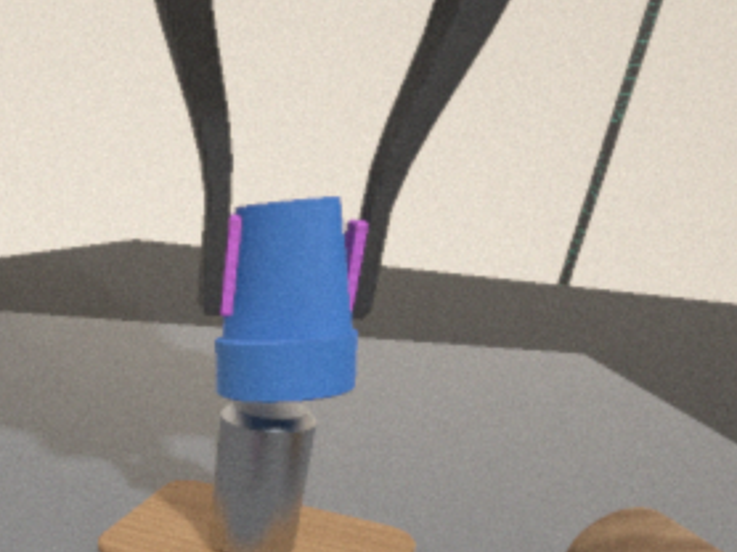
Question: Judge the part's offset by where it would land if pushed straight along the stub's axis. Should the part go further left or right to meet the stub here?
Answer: left
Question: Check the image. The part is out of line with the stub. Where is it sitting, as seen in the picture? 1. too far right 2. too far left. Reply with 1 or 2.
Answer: 1
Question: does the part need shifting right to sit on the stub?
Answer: no
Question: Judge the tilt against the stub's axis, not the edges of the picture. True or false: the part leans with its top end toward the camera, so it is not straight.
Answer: False
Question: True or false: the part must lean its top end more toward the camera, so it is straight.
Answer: True
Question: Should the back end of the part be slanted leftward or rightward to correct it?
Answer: It should be slanted rightward.
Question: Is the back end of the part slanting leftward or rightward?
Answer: It slants leftward.
